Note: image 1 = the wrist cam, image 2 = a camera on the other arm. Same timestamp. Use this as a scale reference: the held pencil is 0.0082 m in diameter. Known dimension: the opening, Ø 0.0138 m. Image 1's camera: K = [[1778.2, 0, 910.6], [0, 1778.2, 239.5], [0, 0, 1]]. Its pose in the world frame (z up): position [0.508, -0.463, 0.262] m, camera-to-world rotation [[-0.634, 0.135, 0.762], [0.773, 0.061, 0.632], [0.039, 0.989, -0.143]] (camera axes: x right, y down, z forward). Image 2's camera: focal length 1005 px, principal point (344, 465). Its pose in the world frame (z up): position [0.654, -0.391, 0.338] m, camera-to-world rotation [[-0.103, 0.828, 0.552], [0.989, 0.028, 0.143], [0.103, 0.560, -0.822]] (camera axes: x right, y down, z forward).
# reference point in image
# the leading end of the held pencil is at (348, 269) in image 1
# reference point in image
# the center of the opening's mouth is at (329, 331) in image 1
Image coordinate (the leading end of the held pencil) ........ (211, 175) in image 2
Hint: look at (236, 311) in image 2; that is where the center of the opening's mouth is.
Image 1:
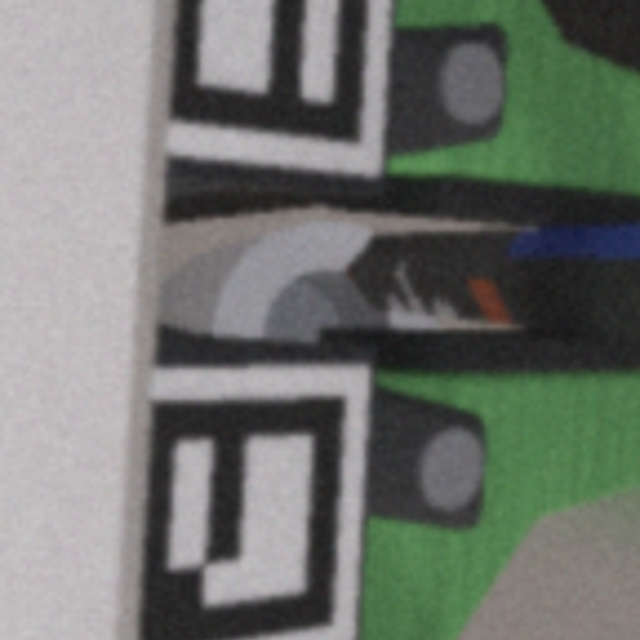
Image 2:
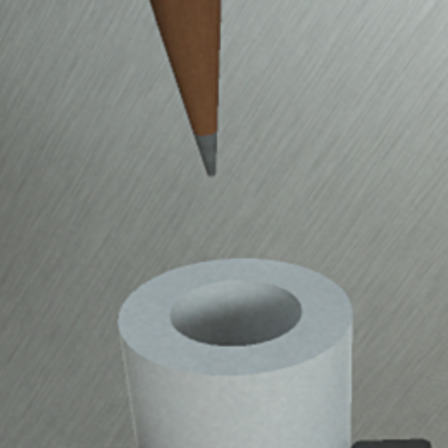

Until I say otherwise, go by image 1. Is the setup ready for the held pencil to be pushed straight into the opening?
No. Swing the held pencil's back end 3° toward the top of the picture and 4° to the far side, pivoting on its leading end. Shift the held pencil 6.2 mm toward the bottom of the picture. Then guide it straight in.
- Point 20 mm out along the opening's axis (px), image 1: (384, 325)
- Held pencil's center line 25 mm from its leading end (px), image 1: (409, 272)
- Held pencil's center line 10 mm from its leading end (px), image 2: (197, 76)
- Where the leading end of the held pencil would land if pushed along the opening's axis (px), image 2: (220, 284)
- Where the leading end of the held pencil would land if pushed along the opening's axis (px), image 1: (315, 276)
